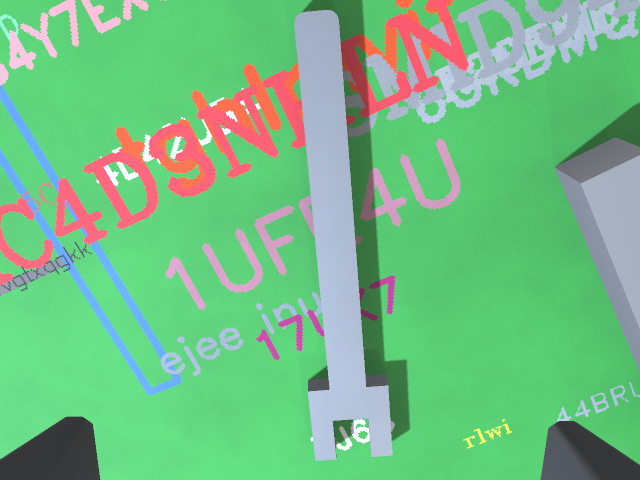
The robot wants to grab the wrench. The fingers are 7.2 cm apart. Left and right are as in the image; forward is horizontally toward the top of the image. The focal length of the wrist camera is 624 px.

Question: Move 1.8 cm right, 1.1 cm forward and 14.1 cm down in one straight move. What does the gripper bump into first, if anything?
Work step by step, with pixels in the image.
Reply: Path of the gripper's tip: [320, 459] to [372, 182]
Height above the table: 15.2 cm to 1.2 cm
Nothing is in the way.
Answer: Nothing

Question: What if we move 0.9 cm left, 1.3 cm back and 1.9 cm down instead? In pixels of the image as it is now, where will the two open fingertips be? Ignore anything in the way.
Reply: [91, 447] and [457, 451]

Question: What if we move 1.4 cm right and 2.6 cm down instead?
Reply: [209, 370] and [567, 374]

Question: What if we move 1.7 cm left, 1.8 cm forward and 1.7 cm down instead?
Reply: [20, 308] and [425, 312]
